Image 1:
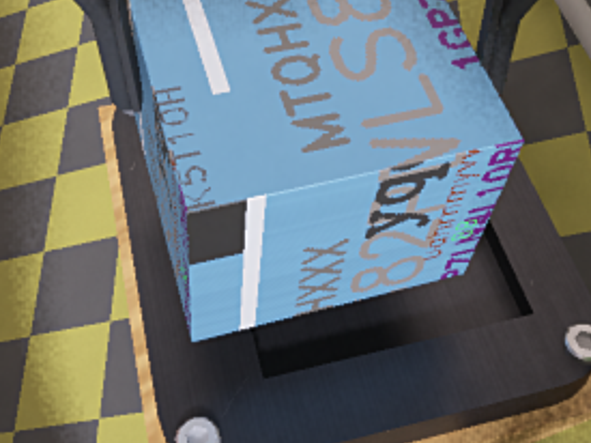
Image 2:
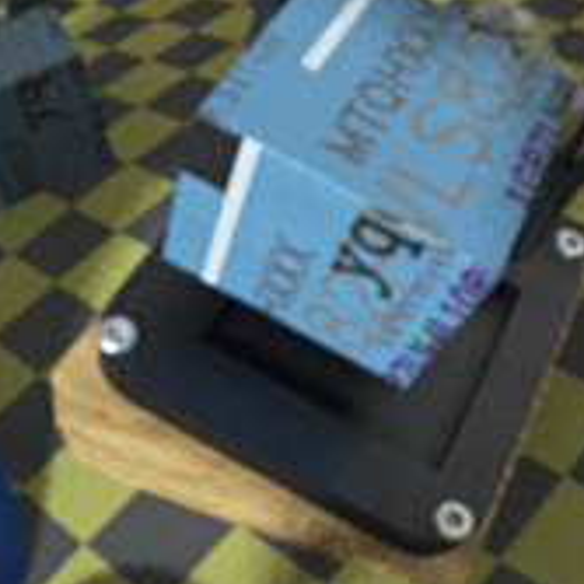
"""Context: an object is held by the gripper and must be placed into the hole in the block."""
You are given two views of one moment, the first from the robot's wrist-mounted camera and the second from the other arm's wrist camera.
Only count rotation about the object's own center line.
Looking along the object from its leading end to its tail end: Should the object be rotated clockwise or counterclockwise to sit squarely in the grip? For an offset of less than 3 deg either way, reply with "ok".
counterclockwise

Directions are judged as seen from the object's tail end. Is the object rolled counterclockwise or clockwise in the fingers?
counterclockwise

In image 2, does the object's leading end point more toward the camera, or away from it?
away
